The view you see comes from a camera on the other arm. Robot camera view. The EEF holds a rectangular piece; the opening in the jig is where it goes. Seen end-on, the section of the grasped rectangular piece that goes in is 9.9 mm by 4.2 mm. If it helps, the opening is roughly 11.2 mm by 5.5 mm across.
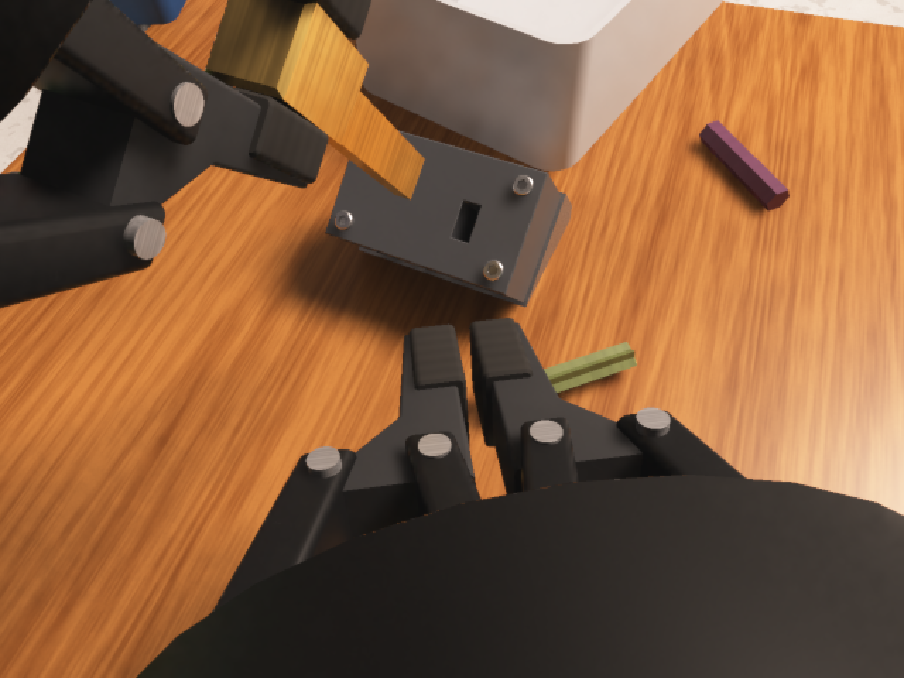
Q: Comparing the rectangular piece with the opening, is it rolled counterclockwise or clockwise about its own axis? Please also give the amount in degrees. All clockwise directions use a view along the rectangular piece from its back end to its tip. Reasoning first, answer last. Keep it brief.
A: Across its tip, its midline runs from (402, 197) to (416, 156)
Matched to the opening, that would run from (402, 197) to (416, 156)
So it's rolled about 0°
Answer: 0 degrees

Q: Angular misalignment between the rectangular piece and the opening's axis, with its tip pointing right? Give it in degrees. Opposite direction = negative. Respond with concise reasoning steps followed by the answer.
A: Tip at (409, 177)
50 mm back along its center line: (307, 85)
If it were straight, that would be at (303, 98)
The difference has a component of 4.0 px right
At about 5.68 px/mm, that's 4.0 / 5.68 = 0.7 mm
Its back end leans asin(0.7 / 50) = 1° that way, so its tip points left
Answer: -1

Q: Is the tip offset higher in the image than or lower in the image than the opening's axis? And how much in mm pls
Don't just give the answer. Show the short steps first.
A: Tip at (409, 177), opening at (465, 221)
Gap along the axis ≈ 42.3 mm
Pushed straight in, it lands at (458, 213)
Its miss has a component of 8.4 px up in the image
Scale that way ≈ 3.42 px/mm
Offset = 8.4 / 3.42 = 2.5 mm
Answer: Higher, 2.5 mm

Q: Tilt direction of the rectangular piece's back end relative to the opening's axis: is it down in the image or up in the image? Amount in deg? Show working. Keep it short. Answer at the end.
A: Tip at (409, 177)
50 mm back along its center line: (307, 85)
If it were straight, that would be at (303, 98)
The difference has a component of 12.4 px up in the image
At about 6.21 px/mm, that's 12.4 / 6.21 = 2.0 mm
Its back end leans asin(2.0 / 50) = 2° that way, so its tip points down in the image
Answer: Up, 2 degrees

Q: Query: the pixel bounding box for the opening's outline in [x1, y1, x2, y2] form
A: [450, 200, 480, 242]

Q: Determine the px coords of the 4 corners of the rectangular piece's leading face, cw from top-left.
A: (408, 154), (424, 159), (410, 199), (394, 194)

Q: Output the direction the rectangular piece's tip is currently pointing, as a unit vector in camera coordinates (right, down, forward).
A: [0.26, 0.06, 0.96]
